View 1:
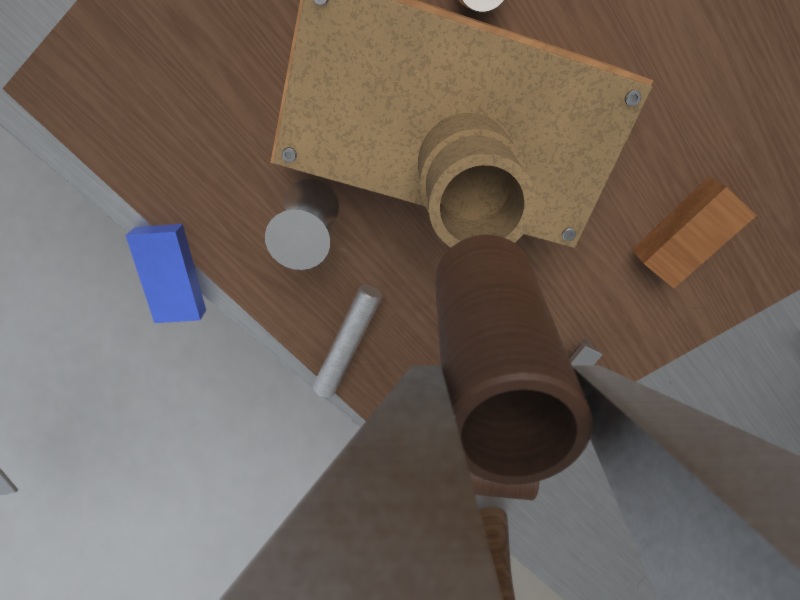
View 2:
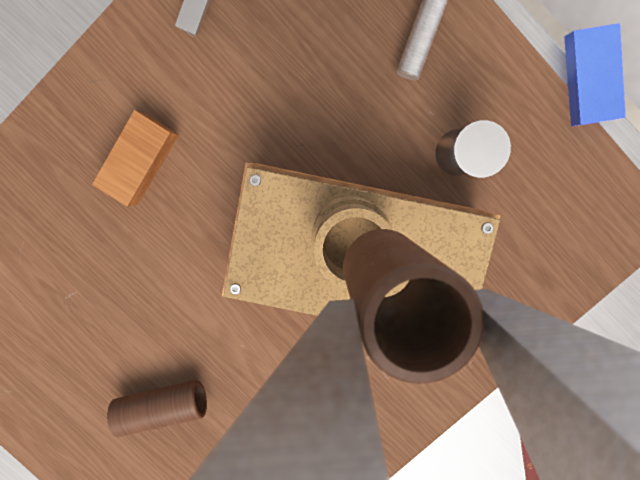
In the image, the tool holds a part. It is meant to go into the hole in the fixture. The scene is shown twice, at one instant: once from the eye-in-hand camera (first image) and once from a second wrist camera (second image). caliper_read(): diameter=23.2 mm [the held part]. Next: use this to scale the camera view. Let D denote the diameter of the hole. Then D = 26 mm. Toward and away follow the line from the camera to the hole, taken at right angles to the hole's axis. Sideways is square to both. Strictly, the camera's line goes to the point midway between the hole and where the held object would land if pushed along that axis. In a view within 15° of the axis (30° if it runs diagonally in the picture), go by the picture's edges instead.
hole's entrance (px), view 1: (482, 206)
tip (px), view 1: (483, 279)
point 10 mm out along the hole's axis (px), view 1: (486, 218)
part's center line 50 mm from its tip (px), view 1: (515, 418)
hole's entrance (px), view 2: (355, 250)
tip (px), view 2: (382, 267)
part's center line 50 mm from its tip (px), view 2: (418, 319)
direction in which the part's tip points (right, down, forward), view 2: [-0.01, -0.14, 0.99]
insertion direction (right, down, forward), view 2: [0.02, -0.15, 0.99]
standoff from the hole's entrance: 45 mm
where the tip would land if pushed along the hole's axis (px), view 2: (368, 244)
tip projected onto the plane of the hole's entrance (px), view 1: (464, 213)
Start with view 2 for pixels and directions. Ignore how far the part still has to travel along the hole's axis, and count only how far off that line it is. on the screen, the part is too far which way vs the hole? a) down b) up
b
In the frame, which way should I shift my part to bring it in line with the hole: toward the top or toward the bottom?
bottom
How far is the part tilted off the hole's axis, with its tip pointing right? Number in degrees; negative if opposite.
-1
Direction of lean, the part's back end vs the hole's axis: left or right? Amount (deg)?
right, 1 deg
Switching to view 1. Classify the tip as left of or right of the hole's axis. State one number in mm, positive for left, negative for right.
6
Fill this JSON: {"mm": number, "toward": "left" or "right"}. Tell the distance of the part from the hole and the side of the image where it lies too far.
{"mm": 6, "toward": "left"}
